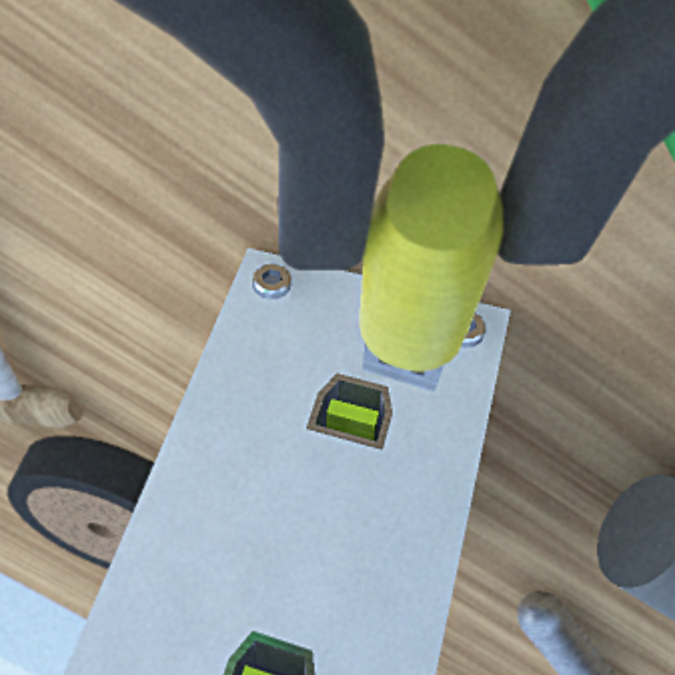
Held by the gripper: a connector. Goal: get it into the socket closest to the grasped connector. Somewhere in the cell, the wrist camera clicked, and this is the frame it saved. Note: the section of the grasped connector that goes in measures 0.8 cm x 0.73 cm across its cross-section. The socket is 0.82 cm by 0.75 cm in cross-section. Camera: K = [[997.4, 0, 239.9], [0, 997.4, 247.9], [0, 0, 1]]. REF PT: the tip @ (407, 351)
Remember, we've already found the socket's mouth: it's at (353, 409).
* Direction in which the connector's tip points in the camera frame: [0.09, 0.40, 0.91]

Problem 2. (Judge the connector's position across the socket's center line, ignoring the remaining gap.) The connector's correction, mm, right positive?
-5.4 mm

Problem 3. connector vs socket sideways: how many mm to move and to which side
5.4 mm, left
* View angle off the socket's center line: 31°

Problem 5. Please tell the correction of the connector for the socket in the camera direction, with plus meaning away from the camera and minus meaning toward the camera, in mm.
+5.2 mm

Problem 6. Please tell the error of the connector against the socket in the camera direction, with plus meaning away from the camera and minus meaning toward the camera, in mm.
-5.2 mm

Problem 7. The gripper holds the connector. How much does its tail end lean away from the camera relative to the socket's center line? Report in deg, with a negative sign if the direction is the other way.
-17

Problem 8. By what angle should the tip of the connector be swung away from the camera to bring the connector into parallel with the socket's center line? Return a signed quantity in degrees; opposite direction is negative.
-17
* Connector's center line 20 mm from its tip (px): (422, 284)
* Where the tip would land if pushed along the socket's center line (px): (390, 451)
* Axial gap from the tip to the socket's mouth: 22.3 mm
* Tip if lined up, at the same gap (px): (363, 306)
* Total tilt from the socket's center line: 17°
